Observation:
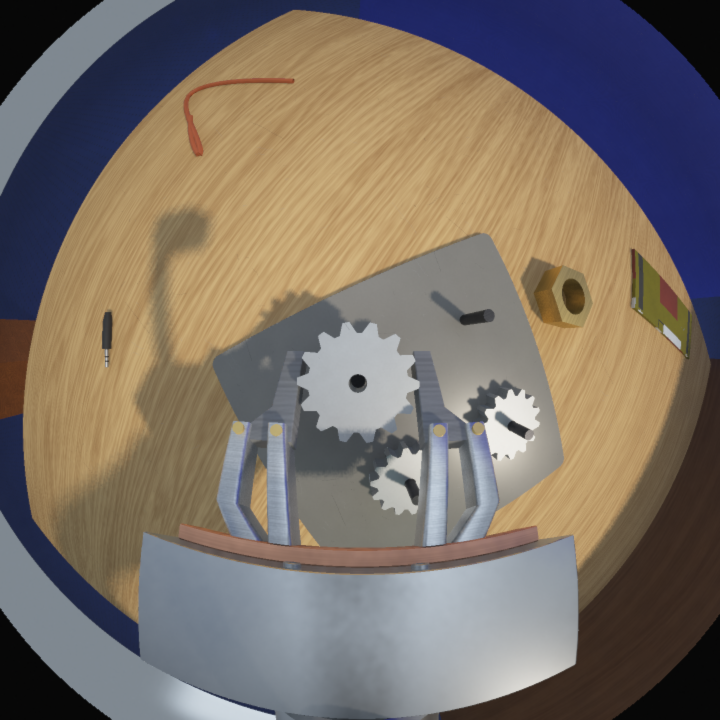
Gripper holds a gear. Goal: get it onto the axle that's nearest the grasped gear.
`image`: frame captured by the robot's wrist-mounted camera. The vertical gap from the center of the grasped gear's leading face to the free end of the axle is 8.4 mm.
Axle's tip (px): (358, 380)
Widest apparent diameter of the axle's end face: 14 px
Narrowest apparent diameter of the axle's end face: 14 px
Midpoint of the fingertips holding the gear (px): (358, 357)
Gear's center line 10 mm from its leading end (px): (357, 383)
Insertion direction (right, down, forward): [-0.05, -0.05, 1.00]
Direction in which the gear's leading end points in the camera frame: [0.00, 0.01, 1.00]
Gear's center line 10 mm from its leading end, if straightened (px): (359, 384)
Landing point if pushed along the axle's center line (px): (357, 378)
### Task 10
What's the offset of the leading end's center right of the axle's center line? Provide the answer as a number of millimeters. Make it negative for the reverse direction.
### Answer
-0.3
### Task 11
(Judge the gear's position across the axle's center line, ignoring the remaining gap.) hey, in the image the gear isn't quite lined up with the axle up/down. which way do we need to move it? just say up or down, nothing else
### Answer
down
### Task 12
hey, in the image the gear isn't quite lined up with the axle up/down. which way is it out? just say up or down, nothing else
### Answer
up
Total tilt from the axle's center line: 5°
